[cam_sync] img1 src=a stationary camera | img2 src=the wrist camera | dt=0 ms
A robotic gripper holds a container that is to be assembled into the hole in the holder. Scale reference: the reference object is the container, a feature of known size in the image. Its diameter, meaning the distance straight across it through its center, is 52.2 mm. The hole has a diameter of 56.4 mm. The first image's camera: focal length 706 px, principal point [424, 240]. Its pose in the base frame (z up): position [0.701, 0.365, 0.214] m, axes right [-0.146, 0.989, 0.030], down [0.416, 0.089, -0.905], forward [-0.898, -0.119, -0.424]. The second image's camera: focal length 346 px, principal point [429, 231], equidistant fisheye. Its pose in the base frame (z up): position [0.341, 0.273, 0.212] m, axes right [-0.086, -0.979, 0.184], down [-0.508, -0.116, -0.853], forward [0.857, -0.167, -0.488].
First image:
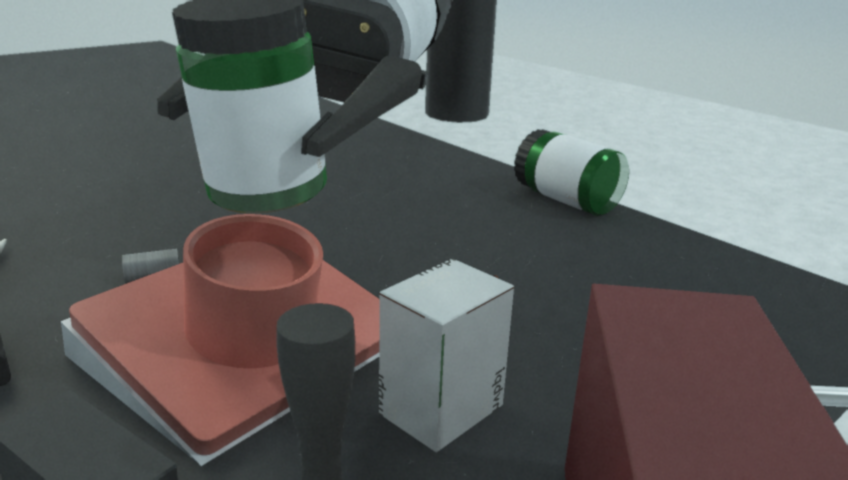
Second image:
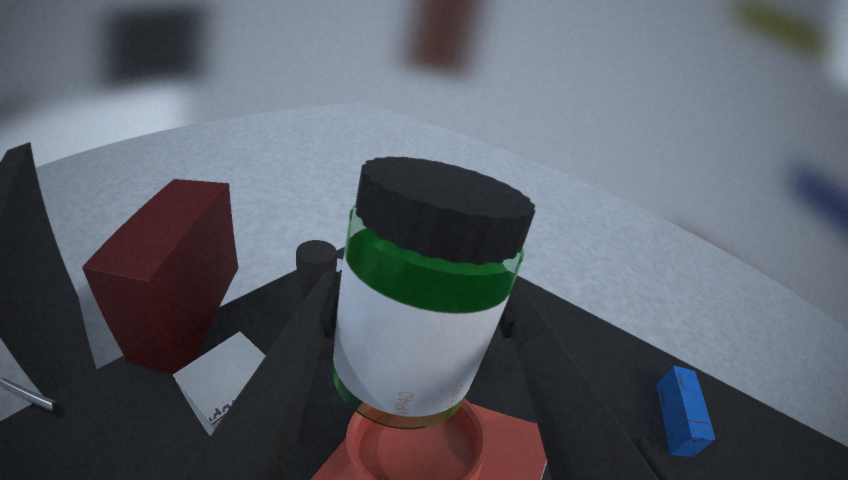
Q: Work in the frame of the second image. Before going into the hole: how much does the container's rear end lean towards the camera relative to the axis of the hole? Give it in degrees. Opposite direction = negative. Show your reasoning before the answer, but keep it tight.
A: If it were straight, the container would be seen about 41° from end-on
It's seen about 43° from end-on
Its rear end leans 43 - 41 = 2° further from the camera, so its leading end points nearer to the camera
Answer: -2

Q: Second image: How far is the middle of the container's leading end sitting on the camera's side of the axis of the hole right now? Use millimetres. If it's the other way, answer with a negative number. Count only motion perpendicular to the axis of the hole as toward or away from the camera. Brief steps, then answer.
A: The second image: leading end at [399, 377], hole at [416, 435]
The first image: leading end at [268, 187], hole at [254, 249]
Let g be the gap along the axis, d the offset away from the second image's camera, and s the offset to the right in the second image
s ≈ -6.1 mm
In the second image it looks 23.1 mm out along the axis: 0.52 g + 0.85 d + 0.03 s = 23.1
In the first image it looks 27.6 mm out along the axis: 0.83 g - 0.53 d + 0.19 s = 27.6
Solving: g = 37.5 mm, d = 4.5 mm
Answer: -4.5

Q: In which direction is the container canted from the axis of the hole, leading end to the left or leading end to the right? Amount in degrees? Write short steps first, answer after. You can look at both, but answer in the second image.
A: Leading end at [399, 377]
50 mm back along its center line: [427, 269]
If it were straight, that would be at [394, 267]
The difference has a component of 33.6 px to the right
At about 3.26 px/mm, that's 33.6 / 3.26 = 10.3 mm
Its rear end leans asin(10.3 / 50) = 12° that way, so its leading end points to the left
Answer: Left, 12°

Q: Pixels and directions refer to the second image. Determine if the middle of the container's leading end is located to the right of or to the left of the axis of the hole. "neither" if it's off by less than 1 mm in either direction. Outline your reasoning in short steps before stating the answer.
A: Leading end at [399, 377], hole at [416, 435]
Gap along the axis ≈ 37.5 mm
Pushed straight in, it lands at [403, 427]
Its miss has a component of 13.3 px to the left
Scale that way ≈ 2.19 px/mm
Offset = 13.3 / 2.19 = 6.1 mm
Answer: Left
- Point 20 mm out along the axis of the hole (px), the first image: [257, 213]
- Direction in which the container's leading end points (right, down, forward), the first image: [0.03, 0.86, 0.51]
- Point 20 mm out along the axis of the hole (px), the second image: [416, 411]
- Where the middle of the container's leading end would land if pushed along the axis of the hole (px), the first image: [263, 257]
